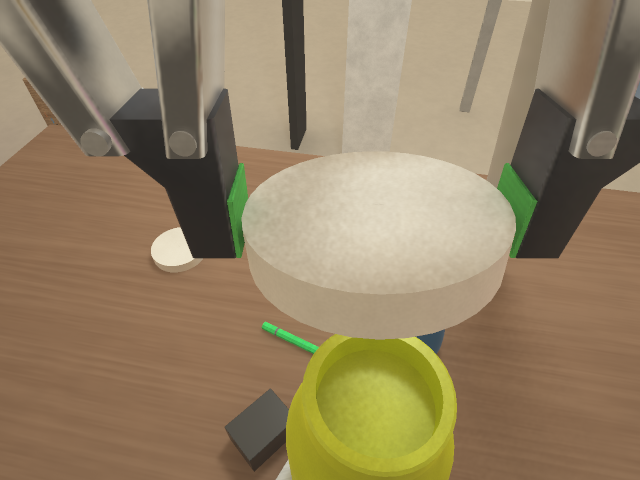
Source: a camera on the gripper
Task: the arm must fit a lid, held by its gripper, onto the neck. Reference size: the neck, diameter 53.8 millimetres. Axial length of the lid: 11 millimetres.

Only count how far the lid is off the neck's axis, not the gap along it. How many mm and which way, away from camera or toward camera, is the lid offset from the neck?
4.6 mm away from the camera.
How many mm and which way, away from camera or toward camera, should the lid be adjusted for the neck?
4.6 mm toward the camera.
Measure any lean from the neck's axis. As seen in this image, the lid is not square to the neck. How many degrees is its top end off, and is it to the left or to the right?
6 degrees, to the left
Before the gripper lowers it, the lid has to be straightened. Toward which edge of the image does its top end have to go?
Right
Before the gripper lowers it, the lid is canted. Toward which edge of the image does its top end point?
Left
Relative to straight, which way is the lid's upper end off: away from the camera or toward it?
Its upper end is off away from the camera.
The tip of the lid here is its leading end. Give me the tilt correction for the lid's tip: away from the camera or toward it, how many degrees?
Away from the camera, 11°
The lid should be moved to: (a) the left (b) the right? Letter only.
b
